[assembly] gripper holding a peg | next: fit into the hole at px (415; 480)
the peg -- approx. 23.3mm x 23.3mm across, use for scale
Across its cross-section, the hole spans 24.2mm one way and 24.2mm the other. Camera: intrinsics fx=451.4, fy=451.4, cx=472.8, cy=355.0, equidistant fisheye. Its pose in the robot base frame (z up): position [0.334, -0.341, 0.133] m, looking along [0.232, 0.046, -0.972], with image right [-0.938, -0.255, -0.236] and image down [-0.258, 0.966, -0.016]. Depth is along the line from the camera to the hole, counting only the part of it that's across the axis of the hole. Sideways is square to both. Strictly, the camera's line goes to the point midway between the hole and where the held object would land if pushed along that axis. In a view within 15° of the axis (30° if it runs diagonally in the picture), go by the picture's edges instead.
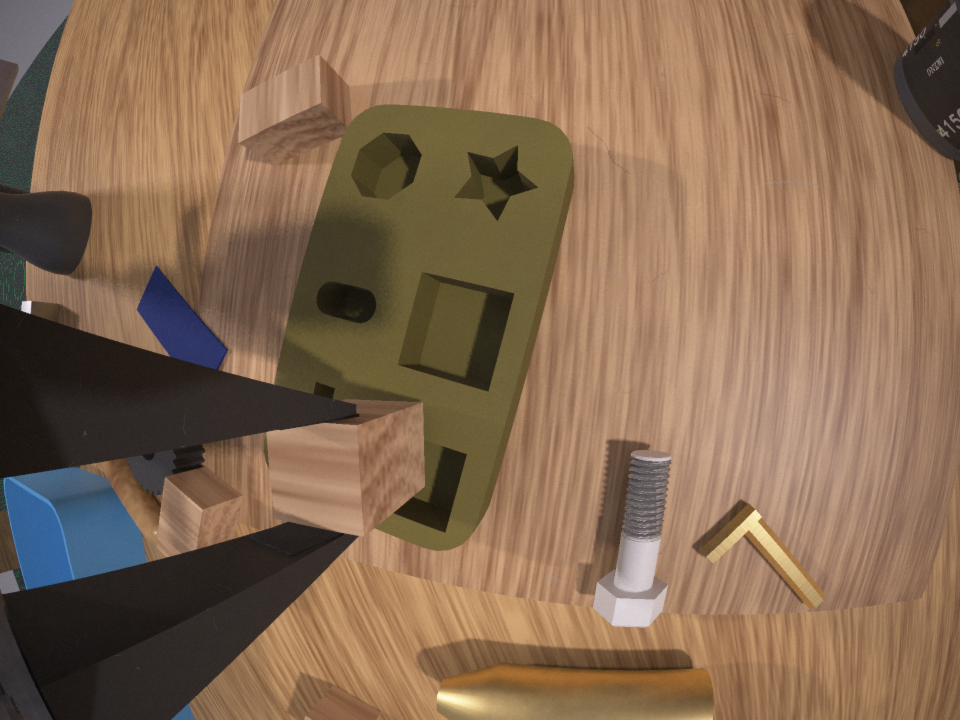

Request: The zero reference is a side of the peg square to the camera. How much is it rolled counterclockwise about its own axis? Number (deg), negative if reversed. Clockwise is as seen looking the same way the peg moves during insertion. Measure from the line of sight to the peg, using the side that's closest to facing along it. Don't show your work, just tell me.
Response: -27

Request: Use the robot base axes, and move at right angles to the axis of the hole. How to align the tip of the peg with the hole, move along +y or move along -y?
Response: +y

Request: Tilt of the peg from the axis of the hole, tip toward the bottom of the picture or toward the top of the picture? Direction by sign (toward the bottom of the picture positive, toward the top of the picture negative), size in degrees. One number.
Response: -2

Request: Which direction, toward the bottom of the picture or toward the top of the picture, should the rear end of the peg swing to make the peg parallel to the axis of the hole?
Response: up

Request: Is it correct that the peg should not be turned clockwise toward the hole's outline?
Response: No

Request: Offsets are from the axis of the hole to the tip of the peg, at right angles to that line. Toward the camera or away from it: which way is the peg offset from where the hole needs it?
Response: Away

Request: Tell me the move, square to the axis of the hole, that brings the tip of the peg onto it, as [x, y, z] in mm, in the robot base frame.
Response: [-10.8, 8.2, 0.0]

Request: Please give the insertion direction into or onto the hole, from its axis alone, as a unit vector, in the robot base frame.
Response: [0.00, 0.00, -1.00]

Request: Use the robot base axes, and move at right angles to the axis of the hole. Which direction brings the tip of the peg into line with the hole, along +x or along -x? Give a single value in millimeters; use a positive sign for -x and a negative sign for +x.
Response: 10.8

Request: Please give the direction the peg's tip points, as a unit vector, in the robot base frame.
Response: [0.00, -0.04, -1.00]

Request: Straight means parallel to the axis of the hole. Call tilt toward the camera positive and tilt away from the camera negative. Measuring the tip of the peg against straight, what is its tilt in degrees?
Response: +2°

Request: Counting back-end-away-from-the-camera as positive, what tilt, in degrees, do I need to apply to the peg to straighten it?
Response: -2 degrees

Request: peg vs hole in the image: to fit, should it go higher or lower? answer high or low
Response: low
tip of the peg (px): (384, 442)
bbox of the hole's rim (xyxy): [369, 426, 467, 532]
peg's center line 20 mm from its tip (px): (349, 459)
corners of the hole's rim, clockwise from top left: (386, 426), (467, 454), (445, 532), (369, 503)
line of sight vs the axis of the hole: 26°
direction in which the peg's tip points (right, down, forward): [0.25, -0.03, 0.97]
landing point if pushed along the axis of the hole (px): (387, 441)
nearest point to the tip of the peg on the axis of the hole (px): (413, 482)
